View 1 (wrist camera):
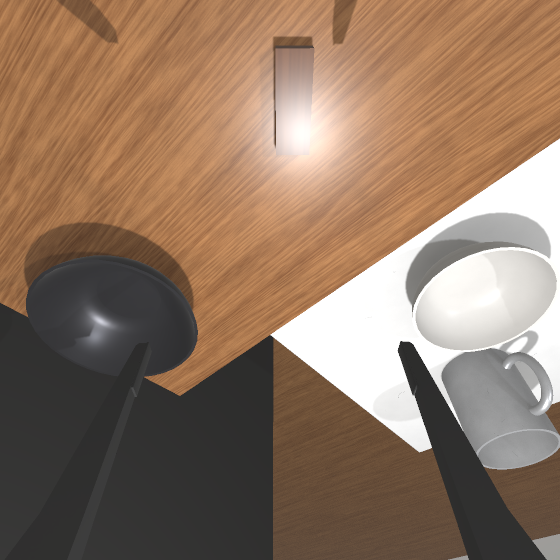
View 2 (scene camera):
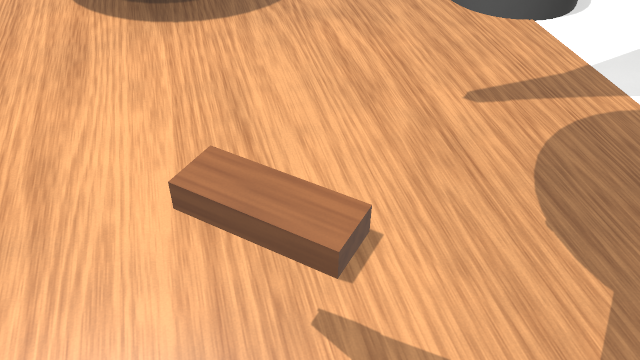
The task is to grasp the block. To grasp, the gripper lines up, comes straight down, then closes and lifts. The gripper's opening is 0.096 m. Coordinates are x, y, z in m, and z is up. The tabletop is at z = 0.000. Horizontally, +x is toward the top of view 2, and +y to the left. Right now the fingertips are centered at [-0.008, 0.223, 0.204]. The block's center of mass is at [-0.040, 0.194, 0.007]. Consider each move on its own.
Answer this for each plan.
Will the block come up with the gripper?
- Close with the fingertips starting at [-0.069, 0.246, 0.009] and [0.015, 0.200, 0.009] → Yes
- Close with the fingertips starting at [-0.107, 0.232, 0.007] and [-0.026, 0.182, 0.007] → Yes
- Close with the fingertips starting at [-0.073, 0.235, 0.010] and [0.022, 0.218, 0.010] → No
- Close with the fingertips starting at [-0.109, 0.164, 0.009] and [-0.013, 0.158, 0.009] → No
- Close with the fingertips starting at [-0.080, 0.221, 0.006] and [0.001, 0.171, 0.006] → Yes
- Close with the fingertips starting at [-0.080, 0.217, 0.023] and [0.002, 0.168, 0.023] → No
